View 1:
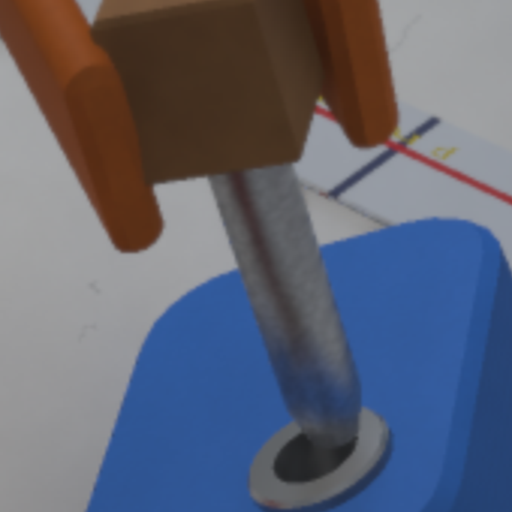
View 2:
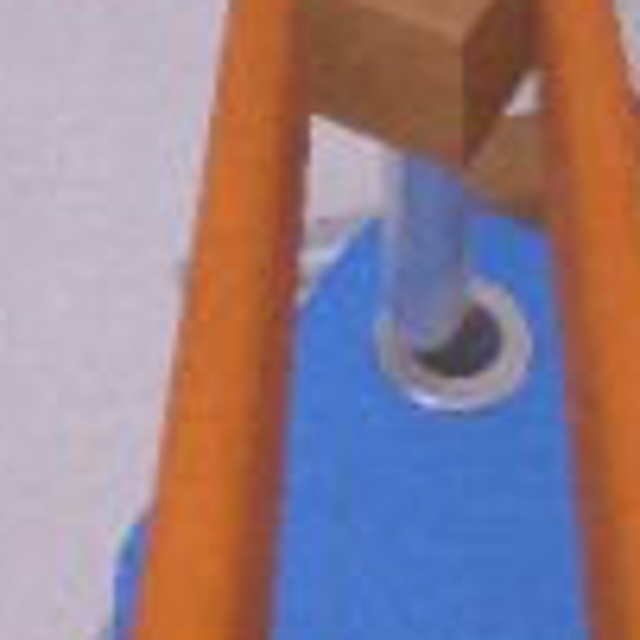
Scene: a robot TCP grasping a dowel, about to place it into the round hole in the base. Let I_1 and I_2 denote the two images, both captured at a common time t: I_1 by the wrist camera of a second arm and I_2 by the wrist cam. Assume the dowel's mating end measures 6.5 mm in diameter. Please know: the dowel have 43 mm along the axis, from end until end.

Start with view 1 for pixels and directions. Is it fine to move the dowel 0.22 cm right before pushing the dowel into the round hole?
Not yet. That move goes the wrong way. Swing the dowel's rear end 7° left and 3° to the far side, pivoting on its leading end. Shift the dowel 0.22 cm left. Then slide it straight in.
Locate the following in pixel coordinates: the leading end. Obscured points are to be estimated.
(335, 431)
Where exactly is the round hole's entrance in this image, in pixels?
(315, 452)
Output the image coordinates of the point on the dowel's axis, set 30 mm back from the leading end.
(234, 119)
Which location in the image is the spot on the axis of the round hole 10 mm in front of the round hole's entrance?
(267, 359)
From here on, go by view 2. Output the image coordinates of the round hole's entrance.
(455, 337)
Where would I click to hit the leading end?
(428, 330)
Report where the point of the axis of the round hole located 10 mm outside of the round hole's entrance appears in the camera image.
(472, 269)
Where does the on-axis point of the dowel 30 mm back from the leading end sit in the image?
(424, 75)
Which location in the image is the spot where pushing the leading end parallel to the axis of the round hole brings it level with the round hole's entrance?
(427, 335)
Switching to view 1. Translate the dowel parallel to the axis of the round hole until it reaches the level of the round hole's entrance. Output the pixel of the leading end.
(338, 439)
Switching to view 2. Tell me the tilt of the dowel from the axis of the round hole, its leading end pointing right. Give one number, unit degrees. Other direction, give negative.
7
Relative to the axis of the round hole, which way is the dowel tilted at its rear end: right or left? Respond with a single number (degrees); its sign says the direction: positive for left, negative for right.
7
